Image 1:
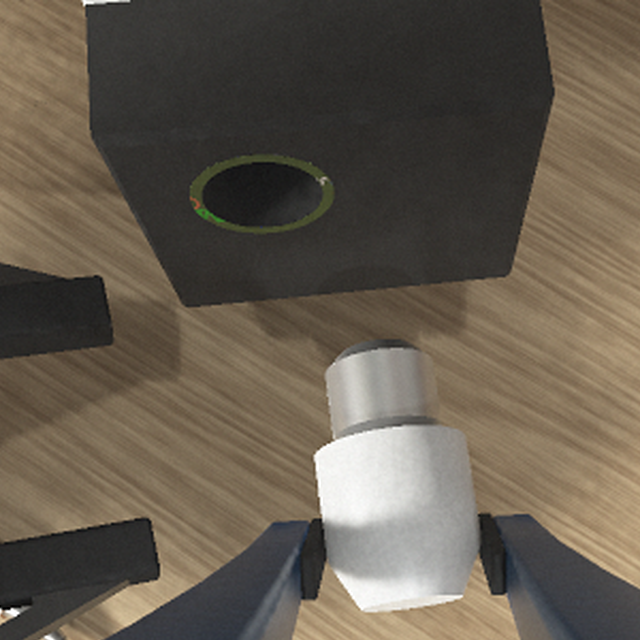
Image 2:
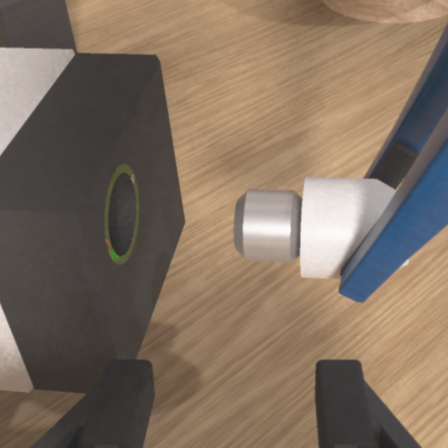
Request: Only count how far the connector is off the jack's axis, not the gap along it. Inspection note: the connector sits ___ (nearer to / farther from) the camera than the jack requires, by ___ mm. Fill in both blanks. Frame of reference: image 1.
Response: Farther from, 11.2 mm

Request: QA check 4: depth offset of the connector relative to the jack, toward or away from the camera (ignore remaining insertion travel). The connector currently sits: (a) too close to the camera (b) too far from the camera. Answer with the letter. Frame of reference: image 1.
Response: b

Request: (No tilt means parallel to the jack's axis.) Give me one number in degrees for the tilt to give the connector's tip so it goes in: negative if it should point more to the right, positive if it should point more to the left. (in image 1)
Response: -2°

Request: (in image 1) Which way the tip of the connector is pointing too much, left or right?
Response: It points too much to the left.

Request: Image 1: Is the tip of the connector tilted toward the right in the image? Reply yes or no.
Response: no

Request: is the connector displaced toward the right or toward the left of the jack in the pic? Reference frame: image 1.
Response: toward the right

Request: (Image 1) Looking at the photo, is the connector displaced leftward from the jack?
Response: No

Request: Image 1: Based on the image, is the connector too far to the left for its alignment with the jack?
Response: No
